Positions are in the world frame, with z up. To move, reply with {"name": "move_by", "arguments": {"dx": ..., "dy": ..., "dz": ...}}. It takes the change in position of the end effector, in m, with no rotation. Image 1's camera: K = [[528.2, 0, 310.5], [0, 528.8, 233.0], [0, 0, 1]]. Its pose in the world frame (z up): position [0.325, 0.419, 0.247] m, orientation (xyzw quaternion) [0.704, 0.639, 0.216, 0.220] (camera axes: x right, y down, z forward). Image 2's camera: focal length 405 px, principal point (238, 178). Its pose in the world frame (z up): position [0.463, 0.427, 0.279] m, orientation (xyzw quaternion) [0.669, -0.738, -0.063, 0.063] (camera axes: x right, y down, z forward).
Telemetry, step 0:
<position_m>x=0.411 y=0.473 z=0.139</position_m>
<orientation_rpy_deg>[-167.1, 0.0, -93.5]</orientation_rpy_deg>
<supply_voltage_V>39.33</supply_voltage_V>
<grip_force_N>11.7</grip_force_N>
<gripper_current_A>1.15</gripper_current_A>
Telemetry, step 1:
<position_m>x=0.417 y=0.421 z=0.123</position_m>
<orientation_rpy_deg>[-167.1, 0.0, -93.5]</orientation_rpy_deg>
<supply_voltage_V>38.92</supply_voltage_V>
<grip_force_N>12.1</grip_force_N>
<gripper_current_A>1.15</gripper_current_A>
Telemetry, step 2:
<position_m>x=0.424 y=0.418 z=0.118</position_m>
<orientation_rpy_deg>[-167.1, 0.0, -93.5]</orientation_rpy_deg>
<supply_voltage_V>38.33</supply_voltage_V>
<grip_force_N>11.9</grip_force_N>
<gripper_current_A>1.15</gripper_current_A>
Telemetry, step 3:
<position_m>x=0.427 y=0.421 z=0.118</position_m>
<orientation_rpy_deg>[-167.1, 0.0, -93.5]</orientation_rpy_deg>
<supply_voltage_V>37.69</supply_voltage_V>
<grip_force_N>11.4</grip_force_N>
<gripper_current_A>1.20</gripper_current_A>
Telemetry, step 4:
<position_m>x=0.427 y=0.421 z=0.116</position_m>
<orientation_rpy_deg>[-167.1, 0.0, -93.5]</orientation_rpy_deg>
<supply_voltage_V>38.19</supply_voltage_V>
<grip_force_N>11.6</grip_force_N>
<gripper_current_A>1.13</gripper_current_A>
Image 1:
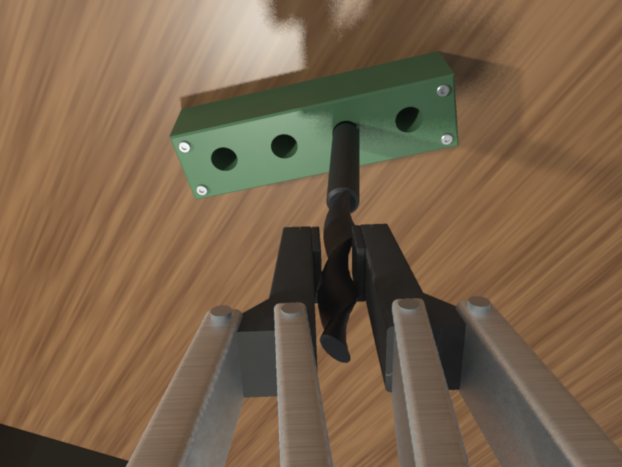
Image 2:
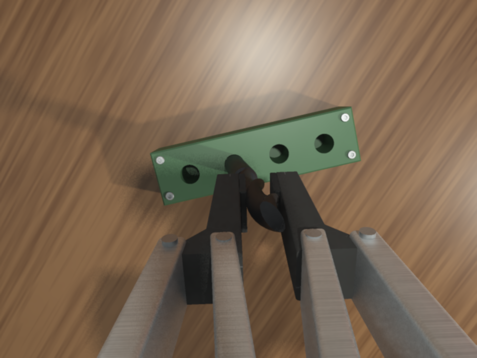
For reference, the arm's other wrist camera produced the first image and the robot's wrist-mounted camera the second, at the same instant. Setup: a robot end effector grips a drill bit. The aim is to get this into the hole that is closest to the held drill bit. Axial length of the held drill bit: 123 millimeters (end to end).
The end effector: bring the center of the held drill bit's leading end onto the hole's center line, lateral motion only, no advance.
{"name": "move_by", "arguments": {"dx": 0.000, "dy": 0.000, "dz": 0.000}}
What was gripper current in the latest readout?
1.13 A
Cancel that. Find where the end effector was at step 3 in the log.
x=0.427 y=0.421 z=0.118
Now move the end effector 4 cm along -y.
{"name": "move_by", "arguments": {"dx": 0.000, "dy": -0.040, "dz": 0.000}}
